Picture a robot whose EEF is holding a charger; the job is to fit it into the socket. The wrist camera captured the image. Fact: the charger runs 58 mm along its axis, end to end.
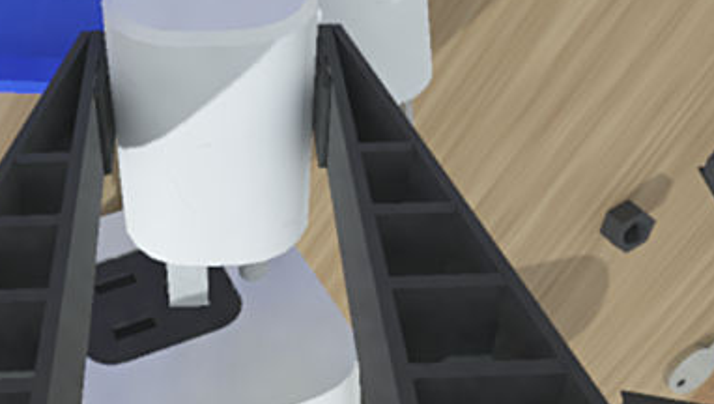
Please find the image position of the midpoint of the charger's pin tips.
[218, 274]

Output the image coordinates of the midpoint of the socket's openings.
[151, 295]

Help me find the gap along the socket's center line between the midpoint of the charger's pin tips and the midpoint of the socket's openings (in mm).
11

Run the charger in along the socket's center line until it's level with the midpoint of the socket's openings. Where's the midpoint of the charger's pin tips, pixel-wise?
[224, 319]

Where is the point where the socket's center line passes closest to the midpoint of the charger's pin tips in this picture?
[142, 251]

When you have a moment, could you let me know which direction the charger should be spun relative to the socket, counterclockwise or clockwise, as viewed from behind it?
Counterclockwise

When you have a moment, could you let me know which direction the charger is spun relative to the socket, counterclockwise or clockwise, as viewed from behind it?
Clockwise

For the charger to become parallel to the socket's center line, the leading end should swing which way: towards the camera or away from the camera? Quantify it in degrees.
4.8° towards

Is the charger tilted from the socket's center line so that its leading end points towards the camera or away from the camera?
Away

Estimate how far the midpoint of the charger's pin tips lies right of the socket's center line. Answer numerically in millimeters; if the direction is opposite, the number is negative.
+13

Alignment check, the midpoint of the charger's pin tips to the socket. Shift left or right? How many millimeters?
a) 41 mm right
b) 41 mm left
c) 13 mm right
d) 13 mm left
d

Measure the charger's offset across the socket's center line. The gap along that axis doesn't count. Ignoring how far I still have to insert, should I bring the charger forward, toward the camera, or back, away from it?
I should bring it back.

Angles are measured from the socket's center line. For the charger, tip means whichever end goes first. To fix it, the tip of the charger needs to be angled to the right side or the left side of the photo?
It needs to be angled to the right side.
